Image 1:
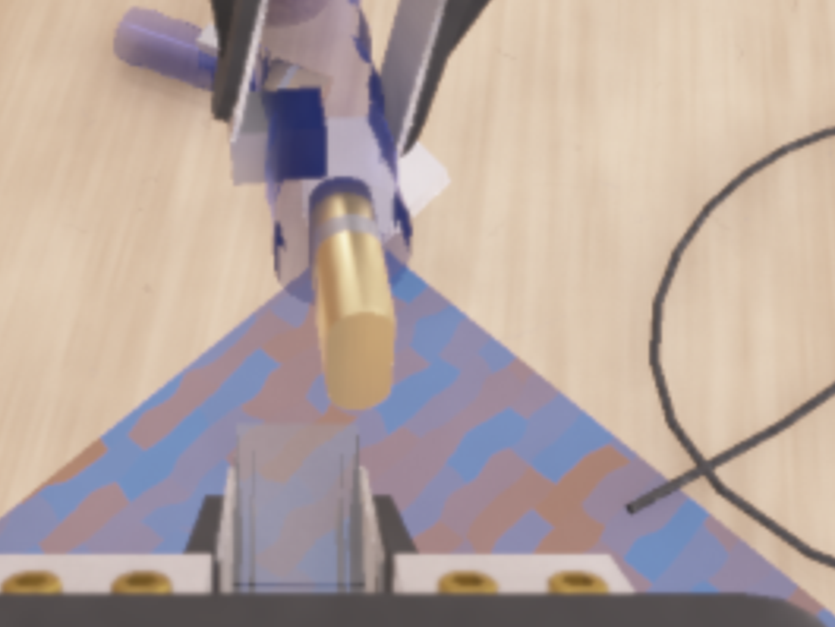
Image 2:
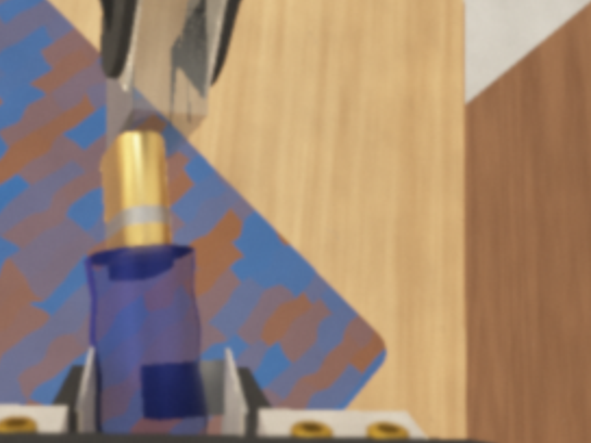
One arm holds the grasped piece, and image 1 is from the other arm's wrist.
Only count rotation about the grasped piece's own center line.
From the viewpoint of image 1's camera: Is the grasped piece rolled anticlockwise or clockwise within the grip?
Anticlockwise

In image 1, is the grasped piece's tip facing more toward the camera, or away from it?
Toward

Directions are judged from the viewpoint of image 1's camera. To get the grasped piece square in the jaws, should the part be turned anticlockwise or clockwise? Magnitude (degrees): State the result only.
Clockwise, 16°

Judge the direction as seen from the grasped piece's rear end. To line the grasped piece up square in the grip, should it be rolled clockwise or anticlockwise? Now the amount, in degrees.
Anticlockwise, 16°
